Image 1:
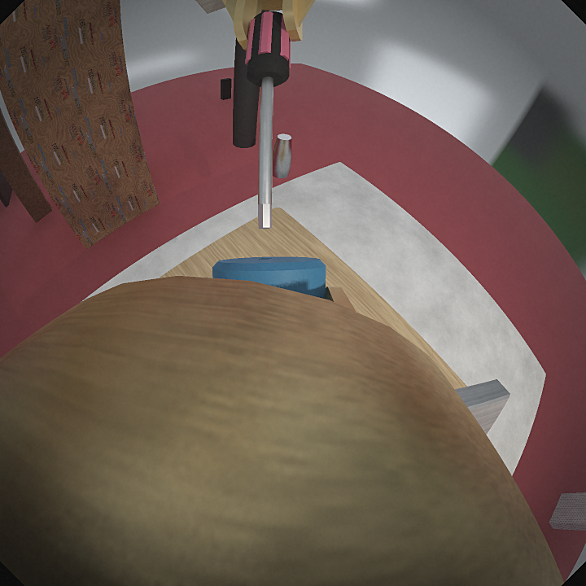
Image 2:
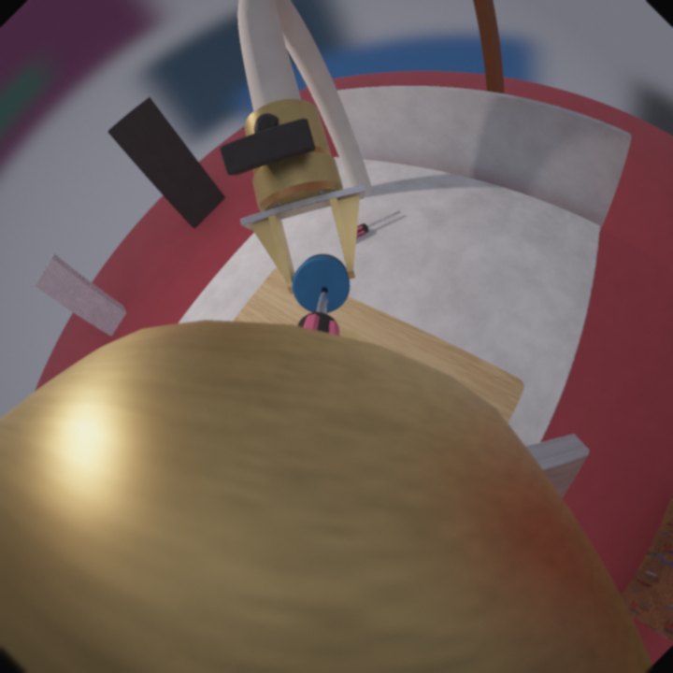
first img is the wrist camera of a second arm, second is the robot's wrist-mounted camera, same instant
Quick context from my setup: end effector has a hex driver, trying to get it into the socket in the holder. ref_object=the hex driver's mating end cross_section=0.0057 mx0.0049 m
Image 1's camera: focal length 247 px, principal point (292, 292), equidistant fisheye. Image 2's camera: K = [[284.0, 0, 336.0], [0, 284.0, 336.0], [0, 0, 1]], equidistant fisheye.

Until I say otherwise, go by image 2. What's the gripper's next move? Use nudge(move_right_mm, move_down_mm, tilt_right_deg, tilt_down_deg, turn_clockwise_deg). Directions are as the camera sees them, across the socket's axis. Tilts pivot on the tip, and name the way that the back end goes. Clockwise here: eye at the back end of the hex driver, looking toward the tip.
nudge(-0.4, -1.3, 0, 0, -13)

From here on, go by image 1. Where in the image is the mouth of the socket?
(265, 258)

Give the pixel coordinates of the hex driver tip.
(265, 228)

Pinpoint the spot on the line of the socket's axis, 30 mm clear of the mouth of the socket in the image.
(264, 185)

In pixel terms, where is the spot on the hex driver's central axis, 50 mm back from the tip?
(266, 118)

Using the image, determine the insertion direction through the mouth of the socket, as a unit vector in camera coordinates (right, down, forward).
[0.01, 0.98, 0.19]

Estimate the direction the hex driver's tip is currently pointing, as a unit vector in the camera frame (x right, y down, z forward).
[0.01, 0.98, 0.19]

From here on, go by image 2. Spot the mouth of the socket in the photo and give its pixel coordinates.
(324, 290)

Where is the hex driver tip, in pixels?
(324, 295)

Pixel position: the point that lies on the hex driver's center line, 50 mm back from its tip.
(320, 316)

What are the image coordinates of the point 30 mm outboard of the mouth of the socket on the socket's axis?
(322, 299)

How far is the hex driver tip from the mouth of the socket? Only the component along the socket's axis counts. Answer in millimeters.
12.2 mm

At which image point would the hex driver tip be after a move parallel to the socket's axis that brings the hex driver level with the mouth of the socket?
(324, 292)

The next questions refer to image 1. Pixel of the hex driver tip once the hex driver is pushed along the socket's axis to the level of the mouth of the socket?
(265, 258)

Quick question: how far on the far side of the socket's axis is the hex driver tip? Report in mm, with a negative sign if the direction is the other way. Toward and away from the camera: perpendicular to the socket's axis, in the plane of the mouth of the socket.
1.3
